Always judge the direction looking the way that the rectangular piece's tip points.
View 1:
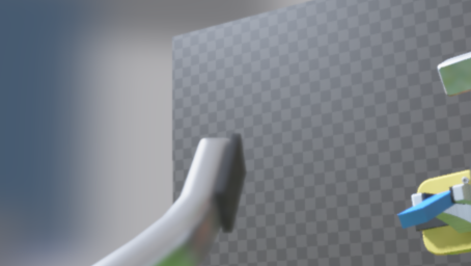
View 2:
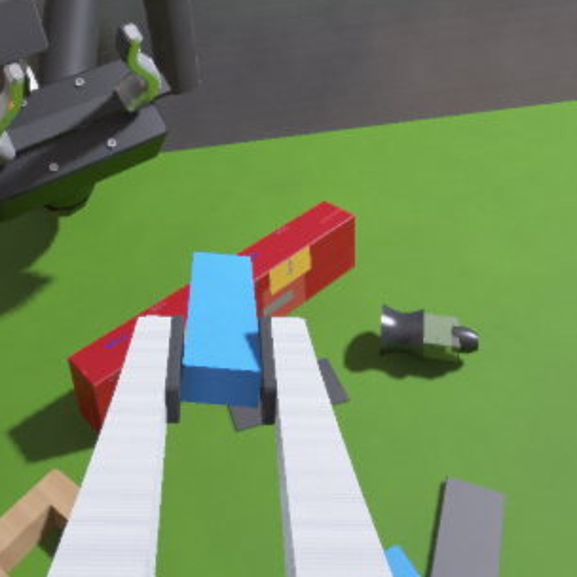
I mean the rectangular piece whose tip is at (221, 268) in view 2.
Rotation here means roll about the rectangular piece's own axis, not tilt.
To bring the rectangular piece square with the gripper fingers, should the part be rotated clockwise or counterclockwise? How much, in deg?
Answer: Counterclockwise, 5°
